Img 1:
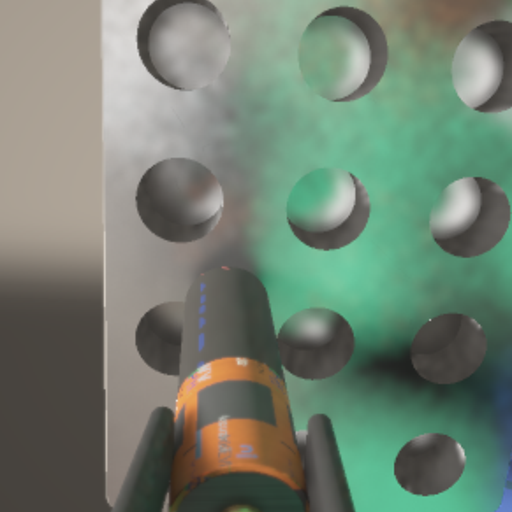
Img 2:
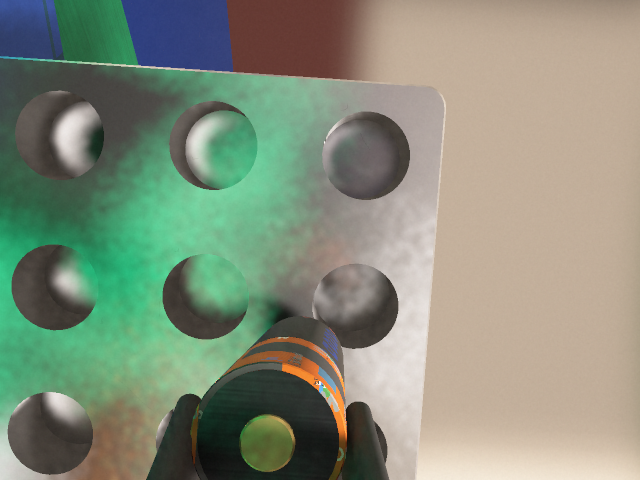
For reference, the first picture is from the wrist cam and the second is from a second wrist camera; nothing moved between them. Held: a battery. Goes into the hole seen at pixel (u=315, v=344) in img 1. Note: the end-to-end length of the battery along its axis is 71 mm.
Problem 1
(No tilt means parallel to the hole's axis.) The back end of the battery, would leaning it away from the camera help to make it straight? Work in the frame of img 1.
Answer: No
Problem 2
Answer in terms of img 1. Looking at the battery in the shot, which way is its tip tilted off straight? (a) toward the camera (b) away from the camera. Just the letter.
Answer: a
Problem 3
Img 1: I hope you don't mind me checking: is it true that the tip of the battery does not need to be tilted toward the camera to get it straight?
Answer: Yes
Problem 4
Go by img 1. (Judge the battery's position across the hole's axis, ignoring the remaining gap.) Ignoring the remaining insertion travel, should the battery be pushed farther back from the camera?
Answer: Yes.
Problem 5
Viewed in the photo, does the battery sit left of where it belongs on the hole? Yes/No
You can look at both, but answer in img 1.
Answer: Yes
